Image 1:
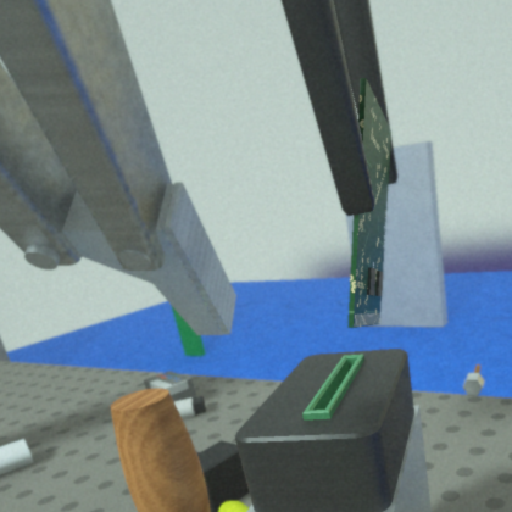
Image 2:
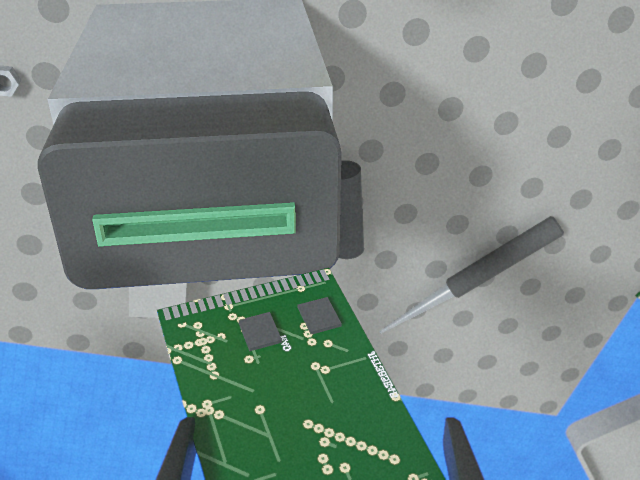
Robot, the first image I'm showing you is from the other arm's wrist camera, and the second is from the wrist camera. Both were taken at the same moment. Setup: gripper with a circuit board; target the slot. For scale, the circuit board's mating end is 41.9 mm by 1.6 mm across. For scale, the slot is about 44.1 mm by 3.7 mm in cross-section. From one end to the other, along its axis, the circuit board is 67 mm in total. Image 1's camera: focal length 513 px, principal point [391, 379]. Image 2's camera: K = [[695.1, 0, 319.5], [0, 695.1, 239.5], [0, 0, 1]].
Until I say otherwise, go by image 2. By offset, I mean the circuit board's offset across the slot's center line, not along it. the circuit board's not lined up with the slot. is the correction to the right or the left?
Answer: to the left
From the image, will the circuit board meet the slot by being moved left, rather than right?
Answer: Yes
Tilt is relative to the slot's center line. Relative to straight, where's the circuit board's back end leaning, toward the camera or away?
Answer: It's leaning away from the camera.
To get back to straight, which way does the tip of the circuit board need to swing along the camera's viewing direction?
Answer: Away from the camera
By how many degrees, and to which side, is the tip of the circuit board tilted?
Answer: 15° to the left
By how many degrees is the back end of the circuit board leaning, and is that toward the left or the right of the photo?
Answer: 15°, toward the right.
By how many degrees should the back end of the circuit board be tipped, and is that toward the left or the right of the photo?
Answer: 15°, toward the left.
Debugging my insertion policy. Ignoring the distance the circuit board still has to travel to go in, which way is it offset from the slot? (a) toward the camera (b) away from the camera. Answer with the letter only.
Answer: b
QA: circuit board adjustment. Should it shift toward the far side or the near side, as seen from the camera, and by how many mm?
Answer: Near side, 8.4 mm
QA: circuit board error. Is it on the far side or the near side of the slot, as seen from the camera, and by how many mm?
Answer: Far side, 8.4 mm
